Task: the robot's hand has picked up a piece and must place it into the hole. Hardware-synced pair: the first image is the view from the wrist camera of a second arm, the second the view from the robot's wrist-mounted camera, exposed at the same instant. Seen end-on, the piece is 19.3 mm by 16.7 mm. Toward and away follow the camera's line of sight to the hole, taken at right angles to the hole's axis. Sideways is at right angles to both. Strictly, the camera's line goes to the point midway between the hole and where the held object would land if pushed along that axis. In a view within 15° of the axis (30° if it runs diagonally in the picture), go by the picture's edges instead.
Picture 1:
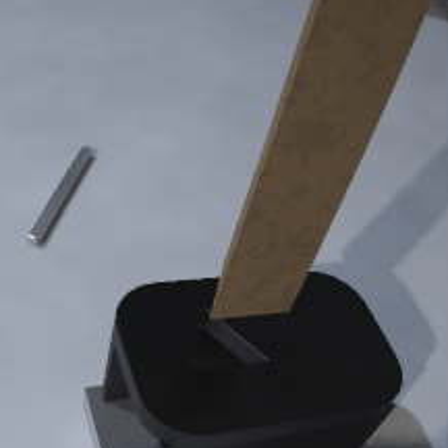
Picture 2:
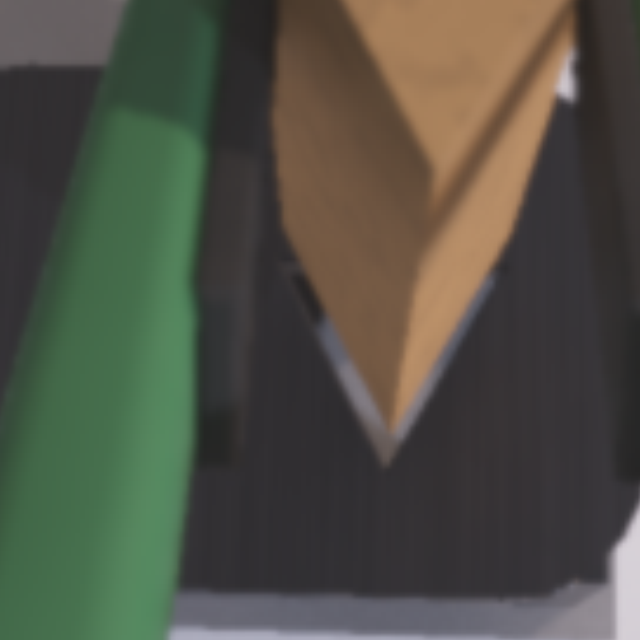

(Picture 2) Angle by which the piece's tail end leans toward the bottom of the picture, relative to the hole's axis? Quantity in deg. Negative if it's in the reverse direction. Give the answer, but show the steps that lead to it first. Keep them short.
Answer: Tip at (394, 298)
50 mm back along its center line: (410, 176)
If it were straight, that would be at (410, 176)
The difference has a component of 0.0 px toward the top of the picture
At about 15.04 px/mm, that's 0.0 / 15.04 = 0.0 mm
Its tail end leans asin(0.0 / 50) = 0° that way
Answer: 0
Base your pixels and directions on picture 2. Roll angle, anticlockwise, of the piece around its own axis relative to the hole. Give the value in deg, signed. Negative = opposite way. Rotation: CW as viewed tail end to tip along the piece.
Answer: 0
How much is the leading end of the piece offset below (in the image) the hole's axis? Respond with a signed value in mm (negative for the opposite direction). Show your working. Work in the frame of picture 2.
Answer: Tip at (394, 298), hole at (390, 330)
Gap along the axis ≈ 17.6 mm
Pushed straight in, it lands at (390, 330)
Its miss has a component of 0.0 px toward the top of the picture
Scale that way ≈ 11.39 px/mm
Offset = 0.0 / 11.39 = 0.0 mm
Answer: 0.0
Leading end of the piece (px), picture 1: (241, 296)
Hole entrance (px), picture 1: (221, 345)
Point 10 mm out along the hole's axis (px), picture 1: (232, 318)
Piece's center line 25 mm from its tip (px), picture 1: (275, 209)
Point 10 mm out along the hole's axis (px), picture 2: (392, 312)
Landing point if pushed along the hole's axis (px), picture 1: (221, 345)
